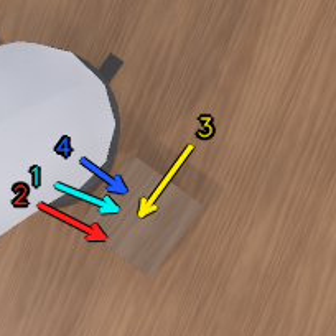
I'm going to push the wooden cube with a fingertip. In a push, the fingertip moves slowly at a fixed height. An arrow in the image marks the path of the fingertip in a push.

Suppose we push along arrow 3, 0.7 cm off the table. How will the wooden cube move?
It slides along with almost no turn.
